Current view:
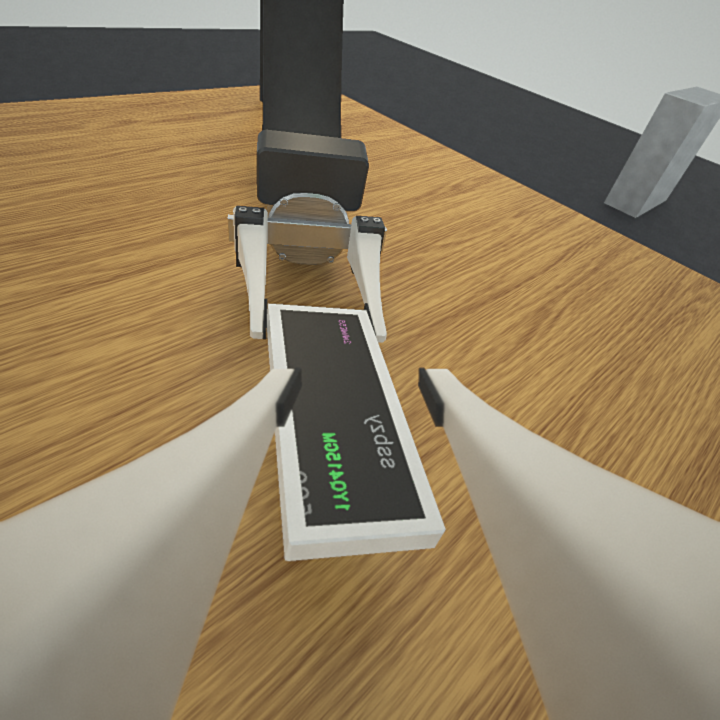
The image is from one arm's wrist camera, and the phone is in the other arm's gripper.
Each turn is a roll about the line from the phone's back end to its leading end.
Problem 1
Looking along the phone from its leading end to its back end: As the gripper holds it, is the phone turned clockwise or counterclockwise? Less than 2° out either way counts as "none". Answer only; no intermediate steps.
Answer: clockwise
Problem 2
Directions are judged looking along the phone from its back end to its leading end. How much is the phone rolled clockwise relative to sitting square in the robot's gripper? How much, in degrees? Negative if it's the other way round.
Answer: -4
